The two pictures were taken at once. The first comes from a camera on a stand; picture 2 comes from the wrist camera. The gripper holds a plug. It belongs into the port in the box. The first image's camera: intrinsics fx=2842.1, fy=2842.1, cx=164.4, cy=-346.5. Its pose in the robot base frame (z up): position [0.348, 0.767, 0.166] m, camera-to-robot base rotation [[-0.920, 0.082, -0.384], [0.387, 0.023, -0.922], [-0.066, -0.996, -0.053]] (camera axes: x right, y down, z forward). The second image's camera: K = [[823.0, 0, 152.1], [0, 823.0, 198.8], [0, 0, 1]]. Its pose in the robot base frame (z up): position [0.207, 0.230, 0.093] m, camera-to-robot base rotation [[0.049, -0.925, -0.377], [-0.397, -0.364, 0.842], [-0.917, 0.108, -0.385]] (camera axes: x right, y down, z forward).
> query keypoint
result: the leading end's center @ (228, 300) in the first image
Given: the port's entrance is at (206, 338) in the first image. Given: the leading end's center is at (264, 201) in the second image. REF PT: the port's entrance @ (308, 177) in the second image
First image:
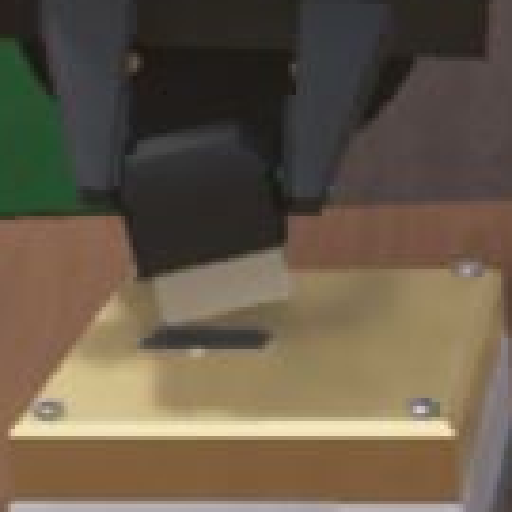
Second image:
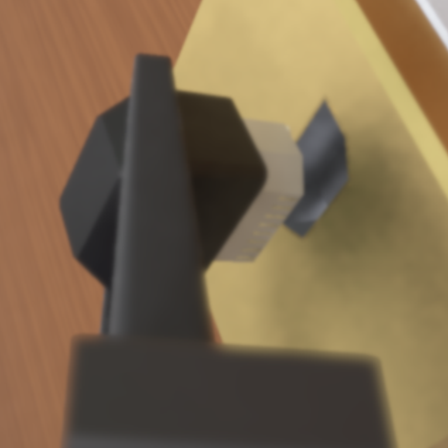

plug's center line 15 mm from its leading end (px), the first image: (206, 217)
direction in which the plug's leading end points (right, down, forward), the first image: [0.25, 0.96, 0.11]
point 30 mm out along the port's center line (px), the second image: (122, 199)
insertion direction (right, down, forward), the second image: [0.92, -0.11, 0.39]
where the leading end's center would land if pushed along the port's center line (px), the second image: (300, 197)
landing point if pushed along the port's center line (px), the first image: (230, 336)
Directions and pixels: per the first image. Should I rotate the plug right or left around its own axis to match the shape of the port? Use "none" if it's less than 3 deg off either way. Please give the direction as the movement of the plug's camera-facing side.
left
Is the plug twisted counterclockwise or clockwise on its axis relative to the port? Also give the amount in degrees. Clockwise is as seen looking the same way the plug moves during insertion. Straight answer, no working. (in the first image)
8 deg counterclockwise
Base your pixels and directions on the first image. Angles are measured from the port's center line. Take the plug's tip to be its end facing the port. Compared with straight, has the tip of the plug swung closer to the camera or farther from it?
farther
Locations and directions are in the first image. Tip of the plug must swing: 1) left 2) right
1
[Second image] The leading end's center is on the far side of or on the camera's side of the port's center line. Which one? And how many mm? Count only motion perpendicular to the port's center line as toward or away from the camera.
3.1 mm to the far side
